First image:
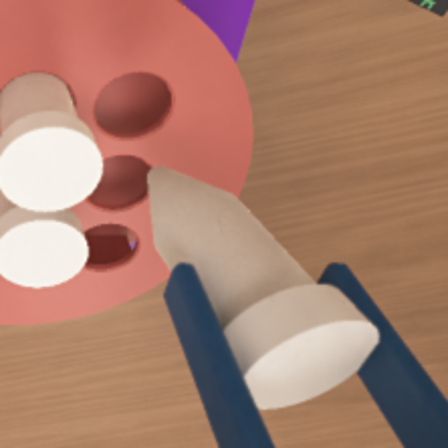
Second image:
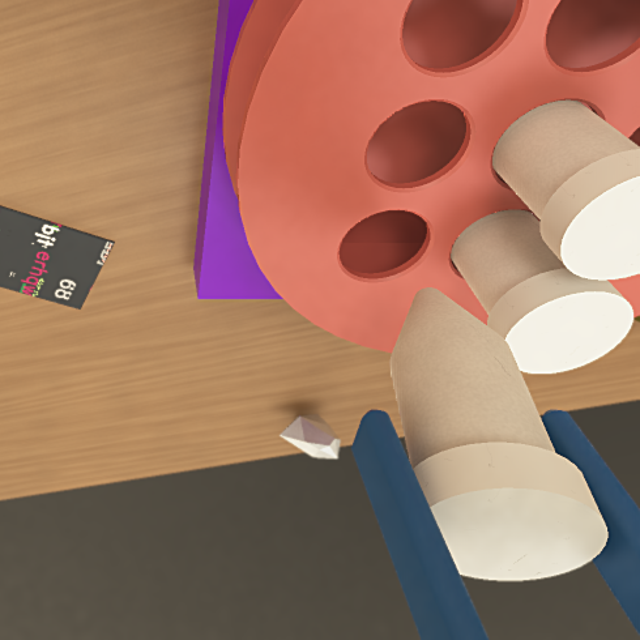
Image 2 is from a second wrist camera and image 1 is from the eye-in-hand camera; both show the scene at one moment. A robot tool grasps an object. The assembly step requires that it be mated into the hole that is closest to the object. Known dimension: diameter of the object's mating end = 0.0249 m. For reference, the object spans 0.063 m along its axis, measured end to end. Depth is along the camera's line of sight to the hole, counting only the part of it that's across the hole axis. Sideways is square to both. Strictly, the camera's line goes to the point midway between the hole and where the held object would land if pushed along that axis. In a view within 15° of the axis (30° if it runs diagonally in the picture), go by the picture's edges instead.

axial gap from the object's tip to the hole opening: 27.9 mm
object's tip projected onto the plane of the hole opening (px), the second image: [389, 230]
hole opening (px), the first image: [133, 107]
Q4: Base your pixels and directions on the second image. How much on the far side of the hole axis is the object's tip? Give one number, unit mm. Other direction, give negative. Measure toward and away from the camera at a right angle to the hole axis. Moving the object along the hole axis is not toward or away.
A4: -5.7
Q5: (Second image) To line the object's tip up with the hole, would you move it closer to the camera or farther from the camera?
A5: farther
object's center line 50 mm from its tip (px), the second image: [483, 471]
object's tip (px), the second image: [427, 296]
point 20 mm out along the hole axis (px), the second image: [410, 294]
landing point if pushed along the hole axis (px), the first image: [131, 124]
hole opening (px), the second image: [385, 247]
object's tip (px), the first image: [156, 174]
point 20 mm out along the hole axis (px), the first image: [151, 141]
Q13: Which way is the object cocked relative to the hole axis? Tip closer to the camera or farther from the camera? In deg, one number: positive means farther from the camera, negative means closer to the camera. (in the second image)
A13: 7
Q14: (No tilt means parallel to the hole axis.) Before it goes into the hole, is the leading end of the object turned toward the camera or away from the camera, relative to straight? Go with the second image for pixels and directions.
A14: away
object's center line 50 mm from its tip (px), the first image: [265, 313]
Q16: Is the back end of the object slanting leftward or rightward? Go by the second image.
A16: It slants leftward.
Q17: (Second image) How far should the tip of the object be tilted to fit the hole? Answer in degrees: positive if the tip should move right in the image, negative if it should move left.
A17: -8°
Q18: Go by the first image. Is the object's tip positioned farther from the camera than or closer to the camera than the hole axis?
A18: farther
